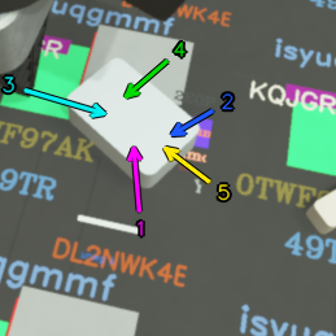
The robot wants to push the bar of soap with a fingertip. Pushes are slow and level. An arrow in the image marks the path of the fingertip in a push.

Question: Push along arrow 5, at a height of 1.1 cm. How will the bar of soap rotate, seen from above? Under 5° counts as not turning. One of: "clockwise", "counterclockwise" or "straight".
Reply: straight
